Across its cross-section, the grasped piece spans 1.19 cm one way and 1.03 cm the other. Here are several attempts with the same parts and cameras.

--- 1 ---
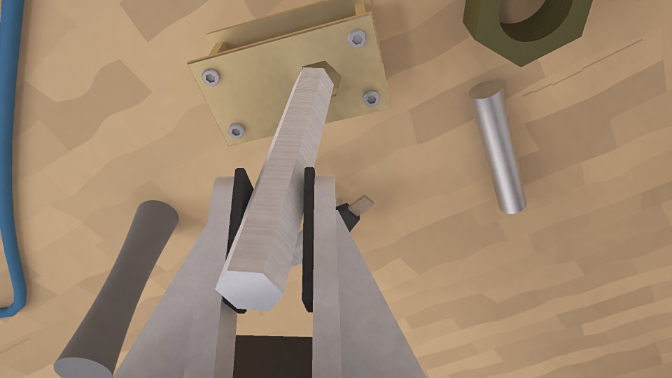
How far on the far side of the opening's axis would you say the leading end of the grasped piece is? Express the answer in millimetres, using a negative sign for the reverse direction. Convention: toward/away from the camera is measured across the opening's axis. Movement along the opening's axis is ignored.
0.5
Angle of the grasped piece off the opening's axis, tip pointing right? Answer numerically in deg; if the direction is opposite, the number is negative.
6
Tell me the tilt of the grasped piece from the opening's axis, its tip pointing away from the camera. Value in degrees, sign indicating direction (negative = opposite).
-2
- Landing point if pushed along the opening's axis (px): (314, 82)
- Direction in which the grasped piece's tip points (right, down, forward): [0.11, -0.64, 0.76]

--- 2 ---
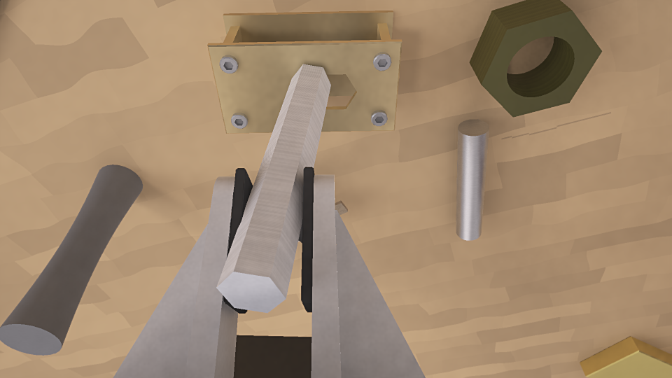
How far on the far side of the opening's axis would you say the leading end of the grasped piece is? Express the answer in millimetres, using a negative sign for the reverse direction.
-3.8
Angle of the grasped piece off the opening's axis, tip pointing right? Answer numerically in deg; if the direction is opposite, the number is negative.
6
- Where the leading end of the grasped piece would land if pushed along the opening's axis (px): (311, 80)
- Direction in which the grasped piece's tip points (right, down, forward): [0.09, -0.65, 0.75]
